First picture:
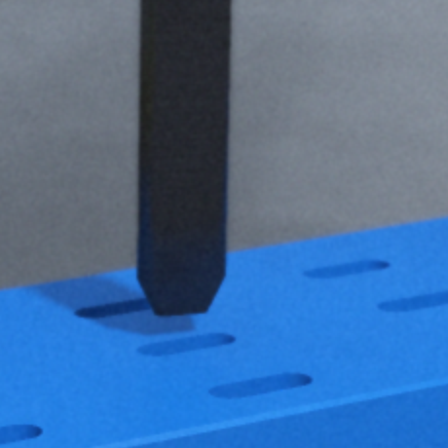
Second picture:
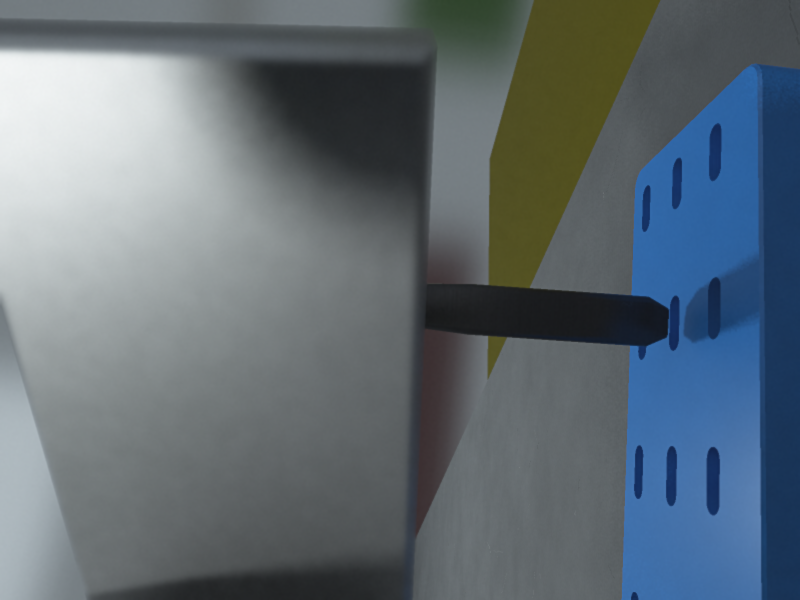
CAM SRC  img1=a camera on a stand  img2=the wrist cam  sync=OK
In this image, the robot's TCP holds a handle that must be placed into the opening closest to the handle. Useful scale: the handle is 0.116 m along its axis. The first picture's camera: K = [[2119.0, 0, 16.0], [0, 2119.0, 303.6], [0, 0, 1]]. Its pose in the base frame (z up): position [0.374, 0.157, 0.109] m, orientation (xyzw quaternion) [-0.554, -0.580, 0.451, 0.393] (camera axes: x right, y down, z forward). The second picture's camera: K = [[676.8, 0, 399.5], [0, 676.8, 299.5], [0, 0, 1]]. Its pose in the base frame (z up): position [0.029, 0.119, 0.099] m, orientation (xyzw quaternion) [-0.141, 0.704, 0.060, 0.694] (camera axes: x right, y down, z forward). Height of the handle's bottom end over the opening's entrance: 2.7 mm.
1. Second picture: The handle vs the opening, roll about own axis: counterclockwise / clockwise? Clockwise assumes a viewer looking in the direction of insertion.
clockwise
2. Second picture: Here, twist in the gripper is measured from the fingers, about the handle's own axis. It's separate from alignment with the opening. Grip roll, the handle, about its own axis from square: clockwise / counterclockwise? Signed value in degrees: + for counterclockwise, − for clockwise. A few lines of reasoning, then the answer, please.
Across its leading end, its midline runs from [665, 338] to [667, 307]
Square in the fingers, that would run from [662, 335] to [670, 309]
So it's rolled about 30° counterclockwise
=> +30
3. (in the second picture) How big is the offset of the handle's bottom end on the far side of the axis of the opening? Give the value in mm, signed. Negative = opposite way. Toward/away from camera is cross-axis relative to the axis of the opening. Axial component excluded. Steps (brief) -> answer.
The second picture: leading end at [666, 322], opening at [674, 322]
The first picture: leading end at [180, 312], opening at [186, 344]
Let g be the gap along the axis, d the offset away from the second picture's camera, and s the offset downward in the second picture
s ≈ 0.2 mm
In the second picture it looks 1.4 mm out along the axis: 0.91 g + 0.4 d = 1.4
In the first picture it looks 3.4 mm out along the axis: 0.95 g - 0.3 d + 0.08 s = 3.4
Solving: g = 2.7 mm, d = -2.7 mm
=> -2.7
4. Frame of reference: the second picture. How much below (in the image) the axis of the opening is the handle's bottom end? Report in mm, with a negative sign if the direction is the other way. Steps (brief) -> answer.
Leading end at [666, 322], opening at [674, 322]
Gap along the axis ≈ 2.7 mm
Pushed straight in, it lands at [680, 324]
Its miss has a component of 0.8 px down in the image
Scale that way ≈ 5.04 px/mm
Offset = 0.8 / 5.04 = 0.2 mm
=> +0.2
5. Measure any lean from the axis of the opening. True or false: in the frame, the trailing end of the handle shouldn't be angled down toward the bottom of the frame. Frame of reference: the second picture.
True
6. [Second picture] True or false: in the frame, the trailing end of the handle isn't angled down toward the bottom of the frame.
False
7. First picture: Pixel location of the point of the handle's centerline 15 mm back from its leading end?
[183, 176]
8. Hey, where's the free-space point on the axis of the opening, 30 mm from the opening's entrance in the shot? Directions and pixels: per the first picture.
[180, 66]
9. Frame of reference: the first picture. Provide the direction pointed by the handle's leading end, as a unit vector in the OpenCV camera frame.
[0.01, 0.96, 0.27]
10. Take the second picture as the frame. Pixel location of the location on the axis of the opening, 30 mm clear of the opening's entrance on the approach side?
[526, 306]
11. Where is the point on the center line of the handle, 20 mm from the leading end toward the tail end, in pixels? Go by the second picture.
[565, 315]
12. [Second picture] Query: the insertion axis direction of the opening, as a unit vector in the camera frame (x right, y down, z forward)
[0.99, 0.11, 0.03]
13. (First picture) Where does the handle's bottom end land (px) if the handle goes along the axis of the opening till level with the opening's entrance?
[181, 337]
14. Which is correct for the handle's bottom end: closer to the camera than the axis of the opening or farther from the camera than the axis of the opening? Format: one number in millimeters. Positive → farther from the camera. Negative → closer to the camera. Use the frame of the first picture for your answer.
+2.6
